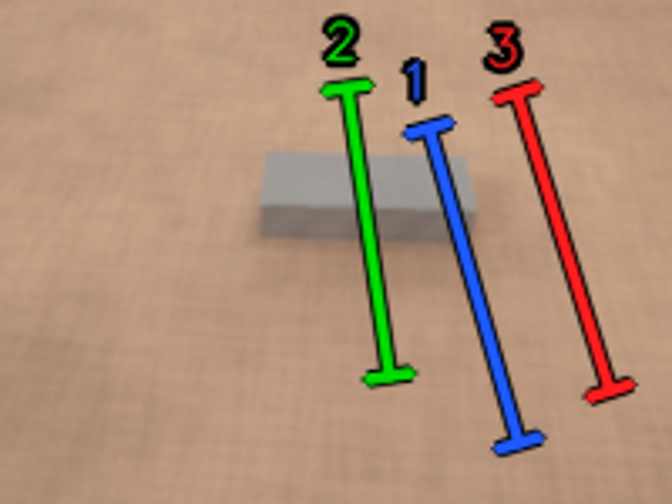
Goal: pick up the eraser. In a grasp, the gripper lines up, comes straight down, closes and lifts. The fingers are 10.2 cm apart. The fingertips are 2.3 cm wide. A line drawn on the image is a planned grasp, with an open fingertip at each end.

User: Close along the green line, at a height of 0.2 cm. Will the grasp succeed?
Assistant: Yes
